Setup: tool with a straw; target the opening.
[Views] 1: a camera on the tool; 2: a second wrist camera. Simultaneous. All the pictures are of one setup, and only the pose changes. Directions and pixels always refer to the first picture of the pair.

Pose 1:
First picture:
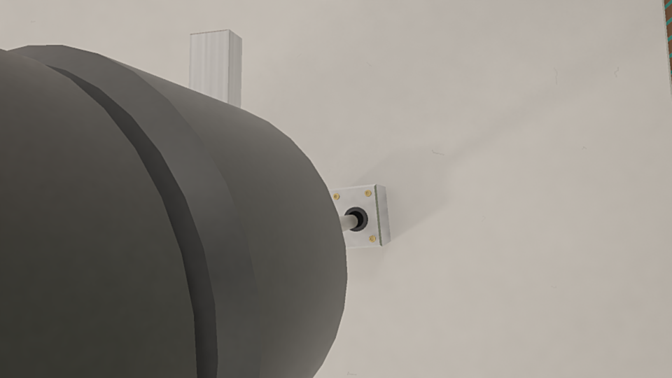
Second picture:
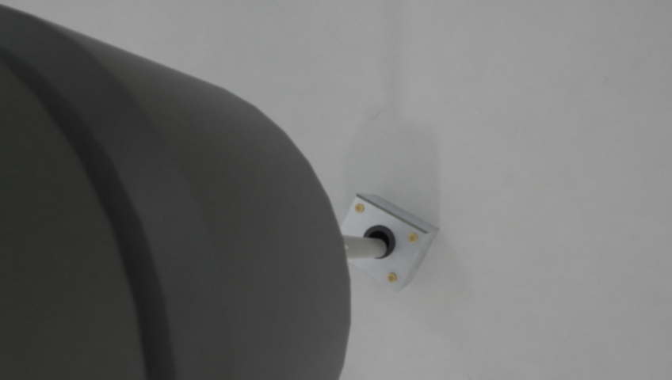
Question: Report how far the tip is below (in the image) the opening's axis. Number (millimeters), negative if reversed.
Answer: 1.4

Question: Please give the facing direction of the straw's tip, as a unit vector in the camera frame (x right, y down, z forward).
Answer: [0.19, 0.05, 0.98]

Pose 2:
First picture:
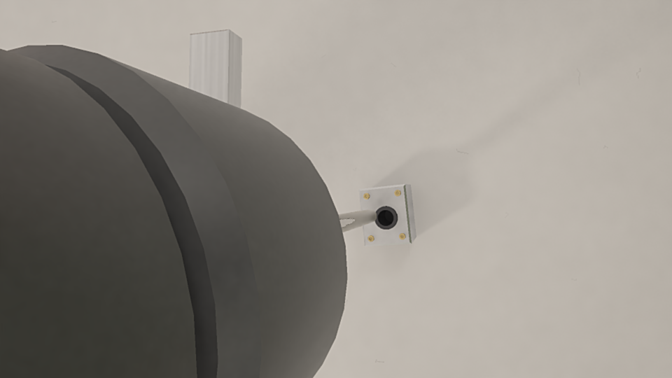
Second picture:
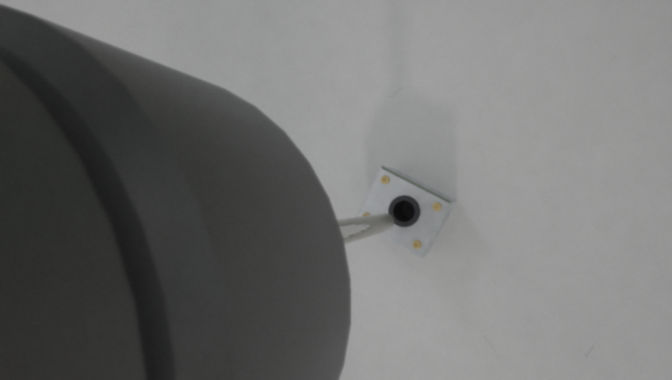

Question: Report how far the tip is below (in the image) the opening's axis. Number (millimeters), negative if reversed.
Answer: -2.4

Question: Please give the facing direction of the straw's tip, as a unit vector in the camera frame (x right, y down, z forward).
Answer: [0.29, 0.02, 0.96]

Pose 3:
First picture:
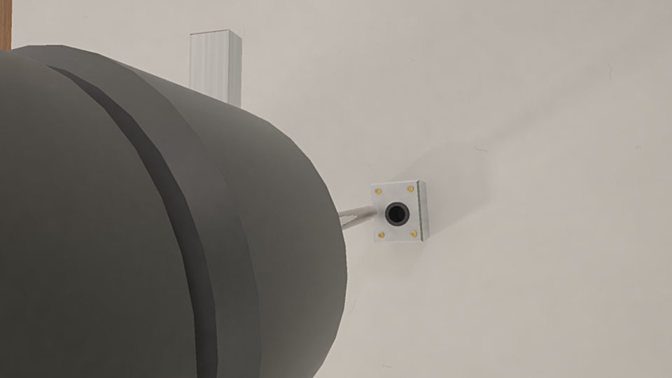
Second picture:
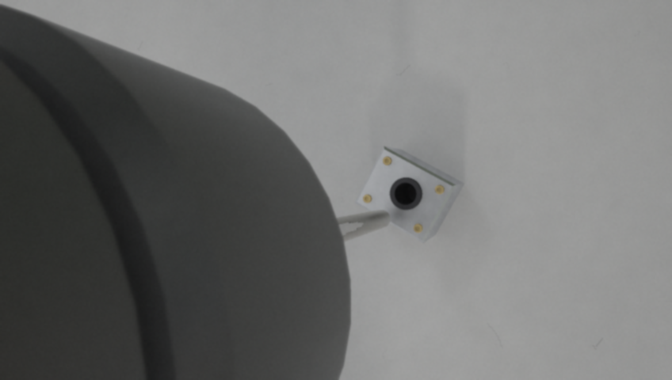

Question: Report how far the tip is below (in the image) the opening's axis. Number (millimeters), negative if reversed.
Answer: -1.4

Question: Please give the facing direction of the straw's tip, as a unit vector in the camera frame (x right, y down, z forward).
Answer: [0.30, 0.00, 0.96]
